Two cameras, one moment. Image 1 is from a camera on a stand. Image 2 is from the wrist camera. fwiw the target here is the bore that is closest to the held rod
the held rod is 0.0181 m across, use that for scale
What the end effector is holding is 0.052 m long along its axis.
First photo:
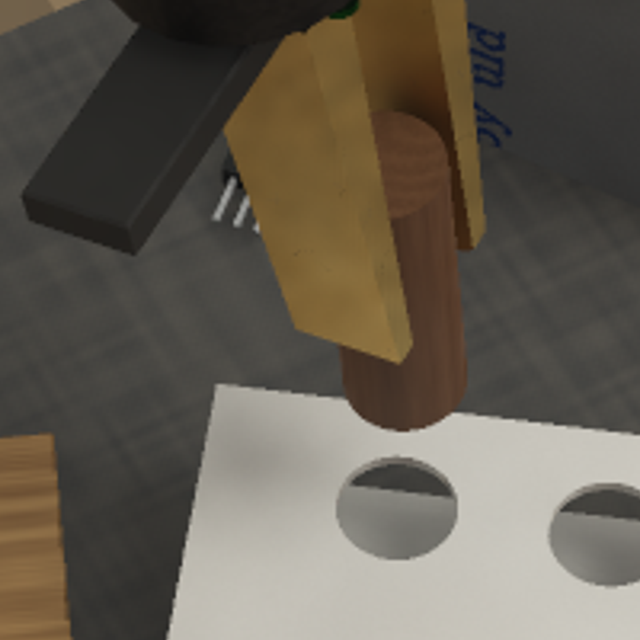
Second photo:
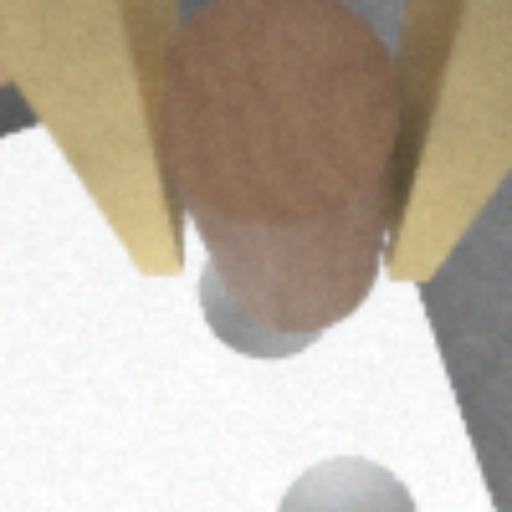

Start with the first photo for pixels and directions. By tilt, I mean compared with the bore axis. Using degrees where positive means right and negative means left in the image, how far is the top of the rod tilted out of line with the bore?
-4°
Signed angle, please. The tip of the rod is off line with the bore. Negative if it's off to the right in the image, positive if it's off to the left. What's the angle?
-4°
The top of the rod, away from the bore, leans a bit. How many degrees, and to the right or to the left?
4° to the left
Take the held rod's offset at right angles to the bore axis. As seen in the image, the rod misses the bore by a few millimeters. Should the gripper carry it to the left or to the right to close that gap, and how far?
To the left, 0.9 mm
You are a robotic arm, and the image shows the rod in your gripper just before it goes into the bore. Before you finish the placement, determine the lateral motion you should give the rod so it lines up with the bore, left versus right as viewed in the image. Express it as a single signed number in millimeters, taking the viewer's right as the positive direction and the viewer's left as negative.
-0.9 mm
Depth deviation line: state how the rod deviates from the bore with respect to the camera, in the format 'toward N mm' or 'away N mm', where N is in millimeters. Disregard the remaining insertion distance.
away 3.5 mm
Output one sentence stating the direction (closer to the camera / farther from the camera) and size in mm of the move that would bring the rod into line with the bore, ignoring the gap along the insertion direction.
Move it 3.5 mm closer to the camera.
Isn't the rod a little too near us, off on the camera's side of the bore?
No
